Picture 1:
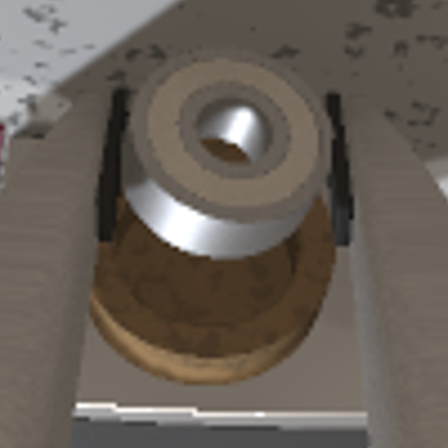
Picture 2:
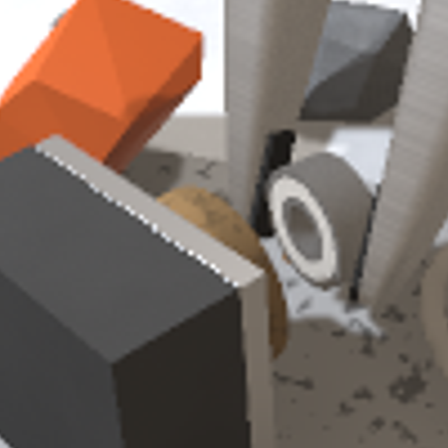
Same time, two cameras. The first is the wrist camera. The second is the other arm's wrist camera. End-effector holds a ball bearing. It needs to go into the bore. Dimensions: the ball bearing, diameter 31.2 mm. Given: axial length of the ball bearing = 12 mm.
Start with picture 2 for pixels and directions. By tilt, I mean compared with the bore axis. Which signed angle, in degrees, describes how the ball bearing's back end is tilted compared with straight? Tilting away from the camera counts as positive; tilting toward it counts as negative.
-6°

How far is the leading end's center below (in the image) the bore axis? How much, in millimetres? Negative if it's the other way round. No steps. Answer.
0.0

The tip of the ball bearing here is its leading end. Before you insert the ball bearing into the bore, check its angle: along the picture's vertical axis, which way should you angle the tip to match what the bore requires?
Down

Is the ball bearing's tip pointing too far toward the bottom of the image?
No
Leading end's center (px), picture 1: (217, 169)
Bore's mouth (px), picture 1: (207, 240)
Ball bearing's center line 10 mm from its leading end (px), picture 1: (231, 137)
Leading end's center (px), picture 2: (302, 229)
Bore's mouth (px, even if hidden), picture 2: (222, 275)
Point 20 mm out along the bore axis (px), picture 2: (287, 238)
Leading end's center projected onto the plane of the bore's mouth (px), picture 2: (222, 275)
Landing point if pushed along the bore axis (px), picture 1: (207, 239)
